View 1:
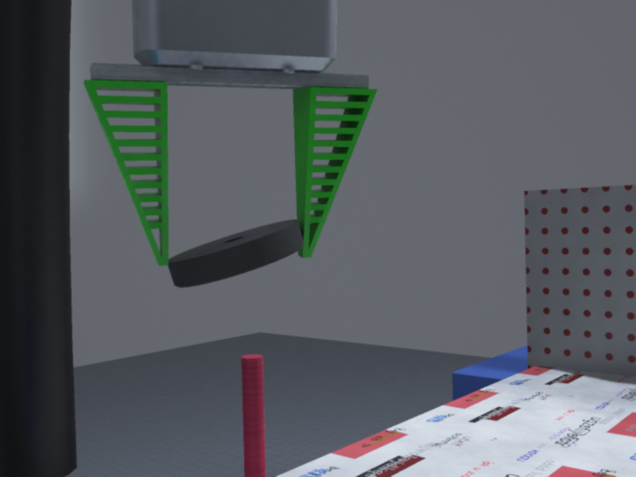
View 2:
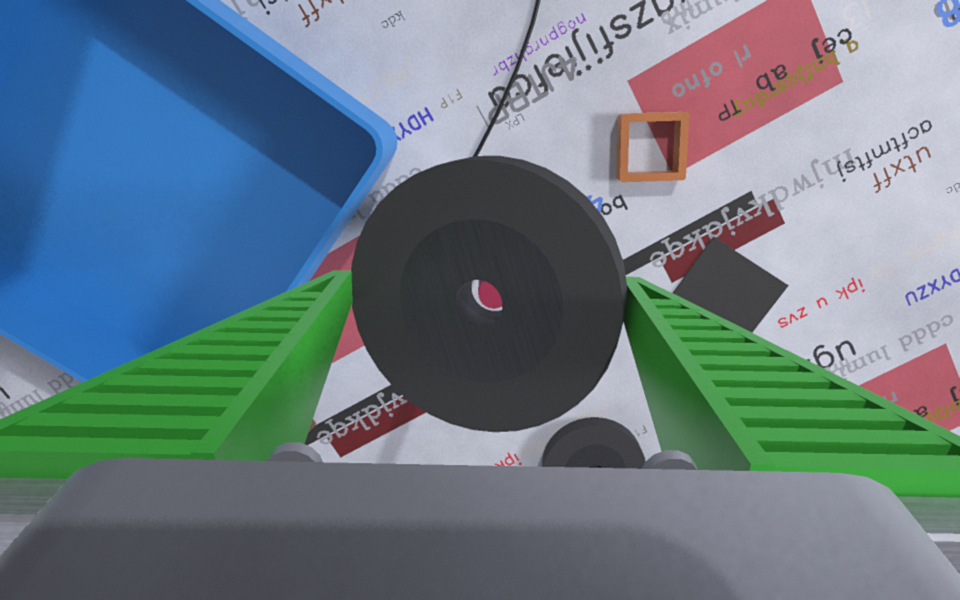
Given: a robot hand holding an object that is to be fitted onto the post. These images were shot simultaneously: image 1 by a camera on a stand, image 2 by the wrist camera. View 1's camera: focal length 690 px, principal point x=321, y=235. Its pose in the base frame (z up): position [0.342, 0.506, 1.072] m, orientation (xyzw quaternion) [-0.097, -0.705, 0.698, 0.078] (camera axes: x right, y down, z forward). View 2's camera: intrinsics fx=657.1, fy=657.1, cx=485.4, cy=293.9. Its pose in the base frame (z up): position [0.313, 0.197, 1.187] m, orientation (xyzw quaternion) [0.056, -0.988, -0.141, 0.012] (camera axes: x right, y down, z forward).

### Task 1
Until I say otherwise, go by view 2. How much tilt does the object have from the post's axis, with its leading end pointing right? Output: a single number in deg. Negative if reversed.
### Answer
16.6
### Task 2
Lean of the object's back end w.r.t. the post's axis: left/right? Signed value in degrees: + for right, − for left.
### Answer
-16.6
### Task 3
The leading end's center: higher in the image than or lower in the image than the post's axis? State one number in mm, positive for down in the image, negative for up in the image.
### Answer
-11.1
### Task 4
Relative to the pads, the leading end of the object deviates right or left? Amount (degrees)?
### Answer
right, 15.8°
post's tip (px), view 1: x=252, y=356
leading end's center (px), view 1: x=240, y=264
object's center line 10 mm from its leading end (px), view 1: x=232, y=241
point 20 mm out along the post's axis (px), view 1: x=250, y=304
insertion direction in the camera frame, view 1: [0.02, 1.00, 0.01]
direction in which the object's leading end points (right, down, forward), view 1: [0.29, 0.95, 0.12]
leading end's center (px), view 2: x=493, y=289
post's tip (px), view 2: x=493, y=293
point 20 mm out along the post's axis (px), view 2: x=495, y=317
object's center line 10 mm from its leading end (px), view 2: x=479, y=303
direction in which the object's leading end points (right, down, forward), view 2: [0.28, -0.27, 0.92]
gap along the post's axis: 34.7 mm
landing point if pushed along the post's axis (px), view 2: x=490, y=252
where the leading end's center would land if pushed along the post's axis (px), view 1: x=242, y=352
